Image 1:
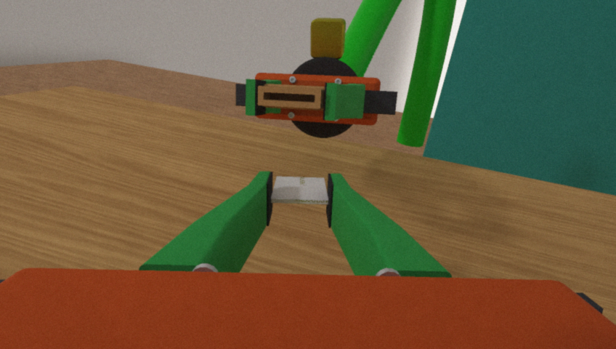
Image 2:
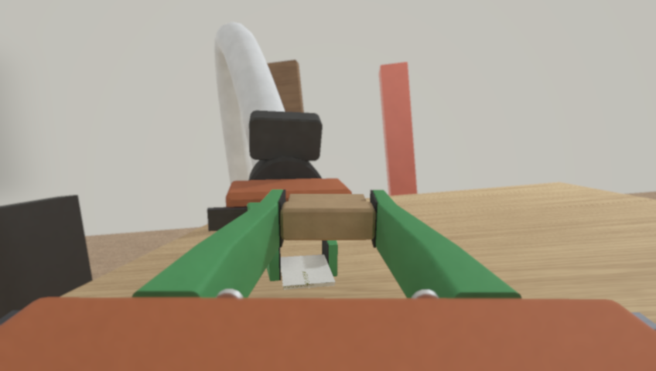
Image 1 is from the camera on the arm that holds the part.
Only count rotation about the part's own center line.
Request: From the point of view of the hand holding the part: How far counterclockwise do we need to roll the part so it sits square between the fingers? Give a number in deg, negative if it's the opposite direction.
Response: 0
